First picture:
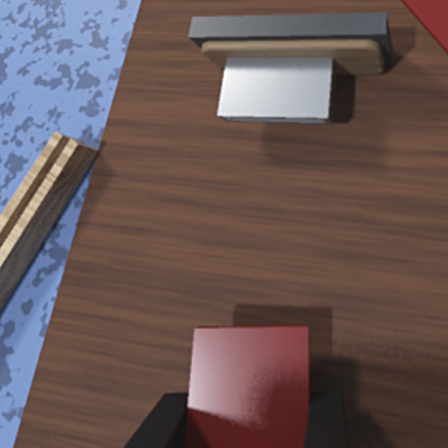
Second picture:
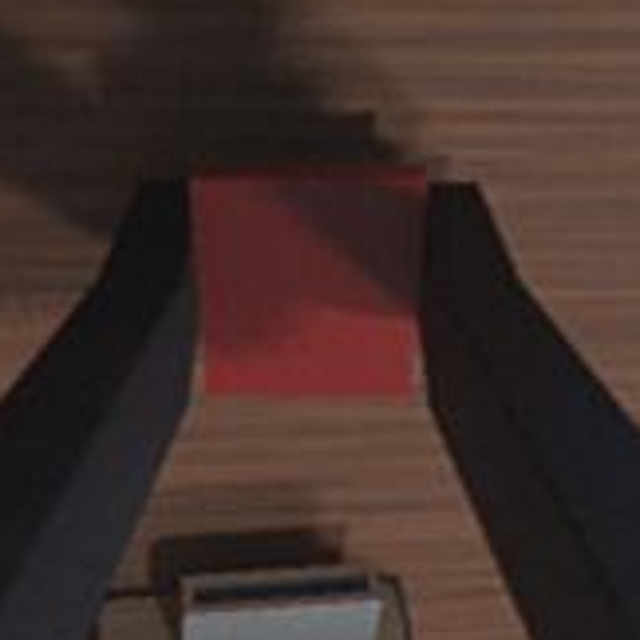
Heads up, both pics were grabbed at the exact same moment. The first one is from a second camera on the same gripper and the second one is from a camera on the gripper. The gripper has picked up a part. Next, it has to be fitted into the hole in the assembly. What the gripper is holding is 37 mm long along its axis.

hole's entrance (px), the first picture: (274, 120)
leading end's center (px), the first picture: (252, 326)
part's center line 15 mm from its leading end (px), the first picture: (249, 408)
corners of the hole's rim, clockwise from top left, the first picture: (225, 117), (323, 119), (325, 122), (229, 120)
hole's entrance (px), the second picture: (282, 588)
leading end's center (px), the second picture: (308, 389)
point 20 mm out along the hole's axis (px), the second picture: (293, 510)
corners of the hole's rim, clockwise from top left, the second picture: (192, 585), (367, 572), (371, 592), (194, 605)
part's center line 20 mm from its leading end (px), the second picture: (308, 280)
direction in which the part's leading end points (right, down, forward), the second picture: [0.00, 0.71, 0.71]
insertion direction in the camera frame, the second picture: [-0.09, 0.71, 0.70]
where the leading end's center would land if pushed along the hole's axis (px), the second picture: (279, 587)
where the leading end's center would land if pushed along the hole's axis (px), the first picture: (276, 120)

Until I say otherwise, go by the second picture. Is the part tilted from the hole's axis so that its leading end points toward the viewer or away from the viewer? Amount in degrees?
1 degree away

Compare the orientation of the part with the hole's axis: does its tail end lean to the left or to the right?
left

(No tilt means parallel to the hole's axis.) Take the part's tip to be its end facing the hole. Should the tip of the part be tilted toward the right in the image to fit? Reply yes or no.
no

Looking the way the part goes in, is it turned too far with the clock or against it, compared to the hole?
With it

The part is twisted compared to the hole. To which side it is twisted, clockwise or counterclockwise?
Clockwise

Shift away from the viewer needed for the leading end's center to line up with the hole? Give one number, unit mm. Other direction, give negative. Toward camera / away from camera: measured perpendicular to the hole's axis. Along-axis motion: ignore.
-0.1

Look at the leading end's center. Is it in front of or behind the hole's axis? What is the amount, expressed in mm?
0.1 mm behind

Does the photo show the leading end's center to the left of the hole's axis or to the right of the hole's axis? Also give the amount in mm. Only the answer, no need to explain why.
0.4 mm left
